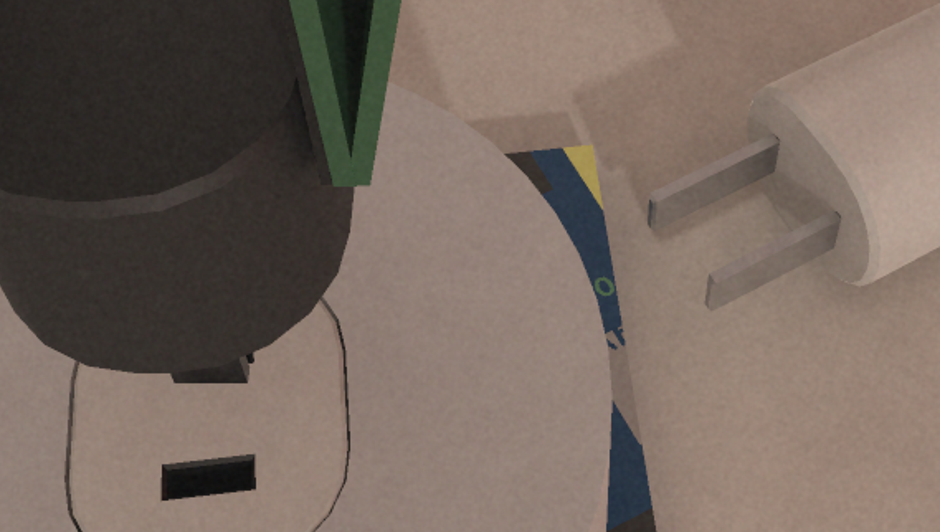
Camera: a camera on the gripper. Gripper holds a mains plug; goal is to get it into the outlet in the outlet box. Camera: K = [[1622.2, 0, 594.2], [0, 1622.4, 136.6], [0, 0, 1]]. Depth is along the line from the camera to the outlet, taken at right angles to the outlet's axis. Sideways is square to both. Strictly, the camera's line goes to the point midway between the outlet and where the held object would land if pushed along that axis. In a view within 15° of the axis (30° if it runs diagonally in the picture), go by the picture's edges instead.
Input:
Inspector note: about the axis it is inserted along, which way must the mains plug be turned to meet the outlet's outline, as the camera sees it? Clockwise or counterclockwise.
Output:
counterclockwise
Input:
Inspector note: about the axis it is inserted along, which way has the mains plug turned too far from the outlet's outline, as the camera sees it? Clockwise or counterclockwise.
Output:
clockwise
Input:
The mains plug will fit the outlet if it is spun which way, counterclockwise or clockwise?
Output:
counterclockwise
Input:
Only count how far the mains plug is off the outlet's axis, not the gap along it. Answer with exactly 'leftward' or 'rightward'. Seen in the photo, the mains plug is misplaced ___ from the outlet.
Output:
rightward
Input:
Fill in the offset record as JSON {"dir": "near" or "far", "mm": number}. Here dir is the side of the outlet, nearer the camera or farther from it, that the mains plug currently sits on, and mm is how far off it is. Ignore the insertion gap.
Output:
{"dir": "far", "mm": 4}
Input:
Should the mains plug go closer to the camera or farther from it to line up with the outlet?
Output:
Closer
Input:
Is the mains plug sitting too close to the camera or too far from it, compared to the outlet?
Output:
Too far
